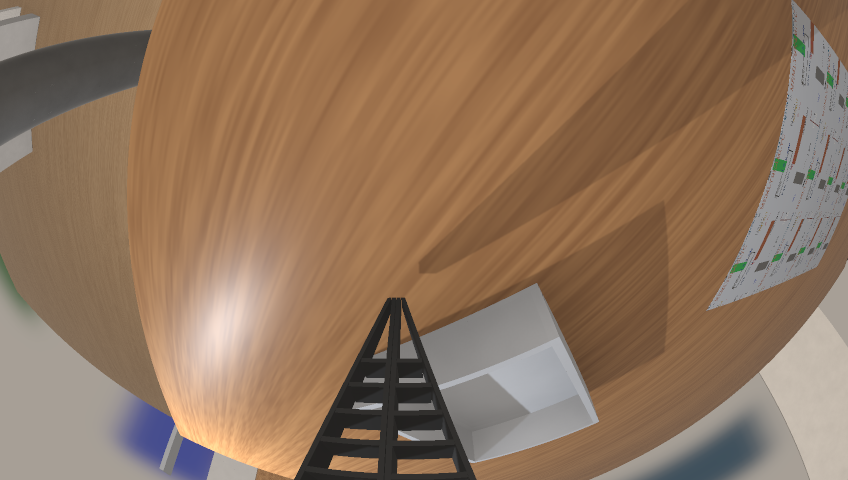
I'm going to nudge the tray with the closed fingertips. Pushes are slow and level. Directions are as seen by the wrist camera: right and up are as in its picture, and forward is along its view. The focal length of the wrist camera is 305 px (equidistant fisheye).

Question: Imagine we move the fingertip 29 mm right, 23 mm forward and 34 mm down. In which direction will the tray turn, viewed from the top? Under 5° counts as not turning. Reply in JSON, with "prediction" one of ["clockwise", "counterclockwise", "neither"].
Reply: {"prediction": "neither"}

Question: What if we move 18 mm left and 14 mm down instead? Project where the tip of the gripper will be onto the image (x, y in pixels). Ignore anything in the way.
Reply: (352, 335)

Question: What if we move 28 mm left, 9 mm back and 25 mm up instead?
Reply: (316, 236)

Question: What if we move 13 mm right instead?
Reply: (430, 303)
